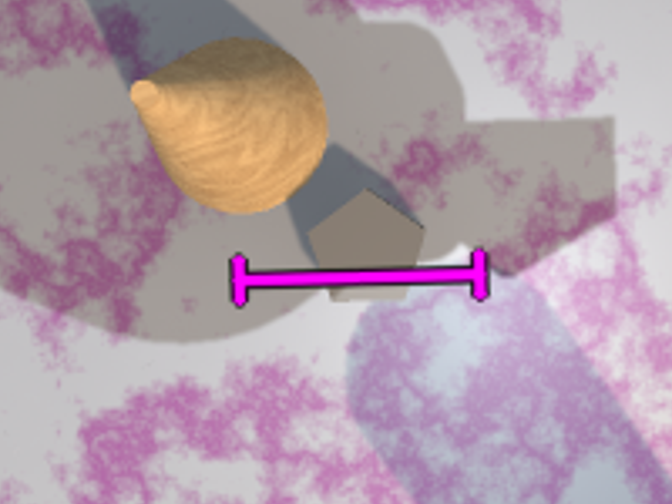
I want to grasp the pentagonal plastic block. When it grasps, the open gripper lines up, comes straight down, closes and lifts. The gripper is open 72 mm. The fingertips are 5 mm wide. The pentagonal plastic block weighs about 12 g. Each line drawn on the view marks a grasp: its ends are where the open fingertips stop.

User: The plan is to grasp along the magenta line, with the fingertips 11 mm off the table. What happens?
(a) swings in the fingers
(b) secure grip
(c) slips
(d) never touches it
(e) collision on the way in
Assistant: b
